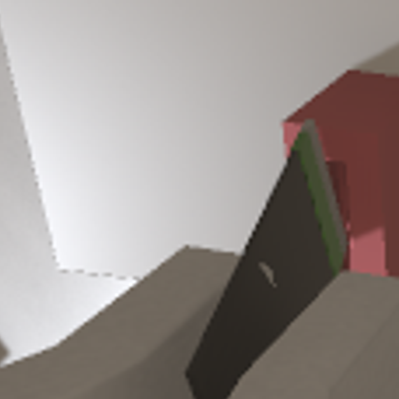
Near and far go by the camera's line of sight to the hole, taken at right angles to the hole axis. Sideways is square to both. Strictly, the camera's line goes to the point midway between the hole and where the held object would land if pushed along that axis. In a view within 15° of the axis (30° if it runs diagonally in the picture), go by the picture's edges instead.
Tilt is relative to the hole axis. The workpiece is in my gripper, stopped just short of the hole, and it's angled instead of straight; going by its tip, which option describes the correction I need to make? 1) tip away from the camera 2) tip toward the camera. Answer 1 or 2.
2
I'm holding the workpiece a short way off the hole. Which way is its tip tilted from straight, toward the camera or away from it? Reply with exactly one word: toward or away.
away
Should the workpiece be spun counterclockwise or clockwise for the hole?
Clockwise
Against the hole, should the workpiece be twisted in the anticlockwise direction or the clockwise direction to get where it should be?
clockwise
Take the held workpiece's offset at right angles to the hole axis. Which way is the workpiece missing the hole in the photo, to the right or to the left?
It's missing it to the left.
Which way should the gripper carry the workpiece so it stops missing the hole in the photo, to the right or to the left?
It should carry it to the right.
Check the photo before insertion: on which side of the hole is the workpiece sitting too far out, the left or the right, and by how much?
The left, 4.1 mm
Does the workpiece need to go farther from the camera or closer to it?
Farther from the camera, by 3.8 mm.
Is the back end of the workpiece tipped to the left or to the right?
right
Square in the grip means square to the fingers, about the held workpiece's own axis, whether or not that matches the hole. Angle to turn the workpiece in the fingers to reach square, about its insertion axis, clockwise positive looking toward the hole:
+11°
